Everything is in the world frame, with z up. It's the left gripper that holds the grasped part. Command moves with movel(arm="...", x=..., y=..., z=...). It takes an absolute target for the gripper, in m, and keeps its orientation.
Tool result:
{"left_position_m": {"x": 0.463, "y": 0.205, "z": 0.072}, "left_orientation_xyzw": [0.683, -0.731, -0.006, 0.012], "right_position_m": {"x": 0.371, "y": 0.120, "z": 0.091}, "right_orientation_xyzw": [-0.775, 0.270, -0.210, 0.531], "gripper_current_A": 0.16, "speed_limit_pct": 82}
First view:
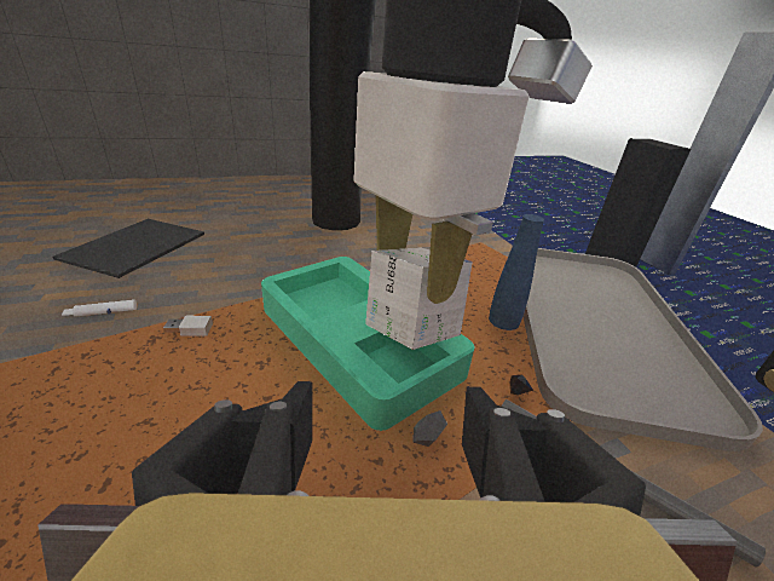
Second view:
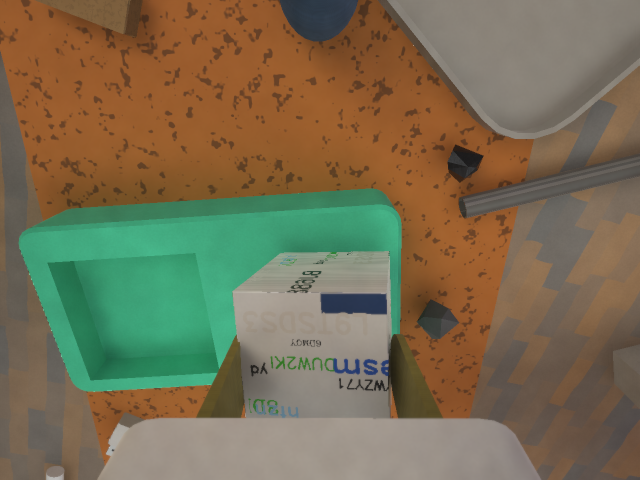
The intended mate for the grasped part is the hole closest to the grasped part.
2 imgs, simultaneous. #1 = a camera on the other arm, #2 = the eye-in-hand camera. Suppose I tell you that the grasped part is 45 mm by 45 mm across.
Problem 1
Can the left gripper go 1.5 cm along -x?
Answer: movel(arm="left", x=0.448, y=0.205, z=0.072)

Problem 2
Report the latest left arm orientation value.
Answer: [0.683, -0.731, -0.006, 0.012]
